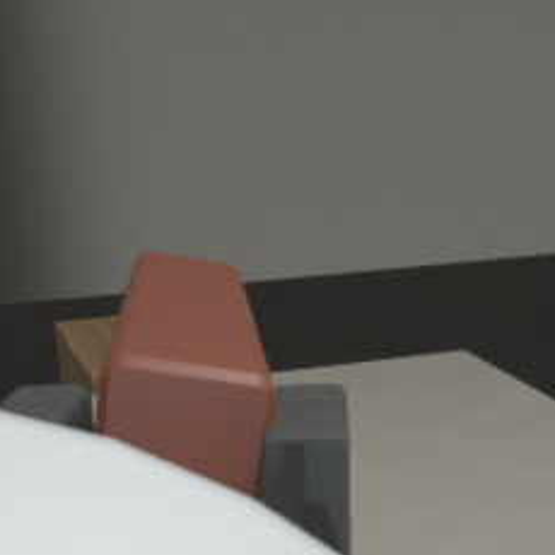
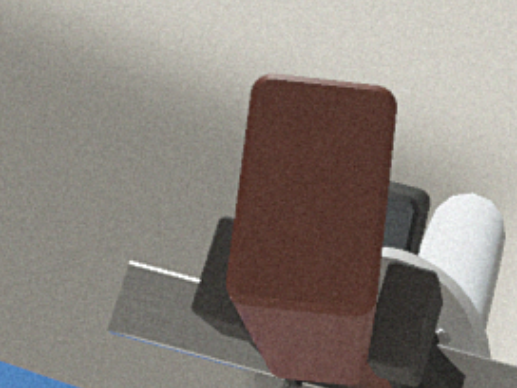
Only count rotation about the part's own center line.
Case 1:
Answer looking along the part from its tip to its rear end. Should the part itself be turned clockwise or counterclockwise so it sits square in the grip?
Clockwise

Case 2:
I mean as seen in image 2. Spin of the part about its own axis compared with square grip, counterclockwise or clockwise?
Counterclockwise

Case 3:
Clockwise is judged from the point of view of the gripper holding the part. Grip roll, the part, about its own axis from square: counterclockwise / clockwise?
Clockwise

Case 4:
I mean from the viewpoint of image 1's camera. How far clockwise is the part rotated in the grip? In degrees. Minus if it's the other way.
10
